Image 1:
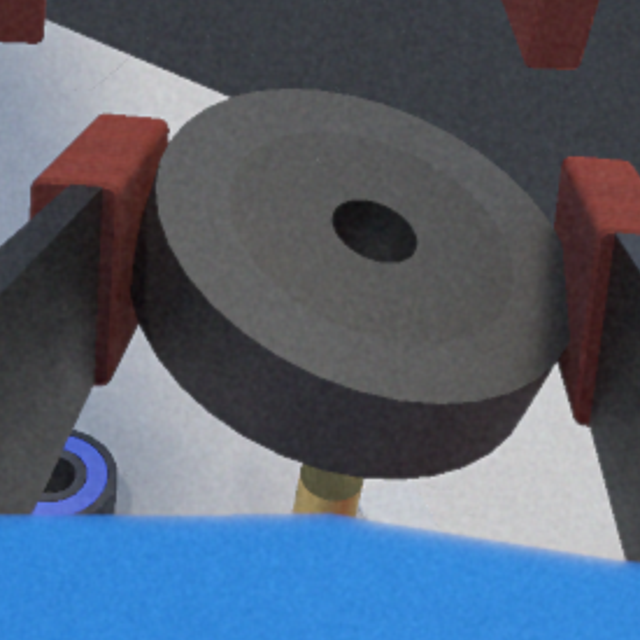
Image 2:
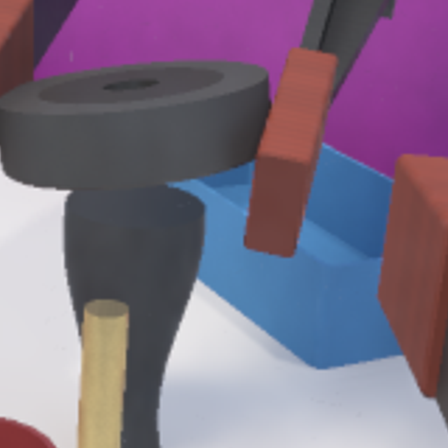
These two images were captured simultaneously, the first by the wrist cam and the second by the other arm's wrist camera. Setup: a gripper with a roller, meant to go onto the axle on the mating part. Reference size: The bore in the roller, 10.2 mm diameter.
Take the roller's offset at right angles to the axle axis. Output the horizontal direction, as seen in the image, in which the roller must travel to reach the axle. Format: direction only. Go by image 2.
left
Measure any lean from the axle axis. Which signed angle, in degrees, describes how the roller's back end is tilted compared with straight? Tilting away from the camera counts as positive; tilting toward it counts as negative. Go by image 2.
+5°
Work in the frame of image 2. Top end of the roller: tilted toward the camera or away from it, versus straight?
Away
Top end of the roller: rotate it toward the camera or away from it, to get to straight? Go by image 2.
Toward
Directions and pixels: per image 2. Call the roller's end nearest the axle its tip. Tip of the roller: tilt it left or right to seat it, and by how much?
Left by 10°
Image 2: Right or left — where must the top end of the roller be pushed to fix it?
It must be pushed to the right.
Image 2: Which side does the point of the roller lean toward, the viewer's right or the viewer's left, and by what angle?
The viewer's right, 10°
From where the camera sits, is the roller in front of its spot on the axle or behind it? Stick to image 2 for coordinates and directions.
behind
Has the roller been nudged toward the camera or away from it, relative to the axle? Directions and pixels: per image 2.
Away from it
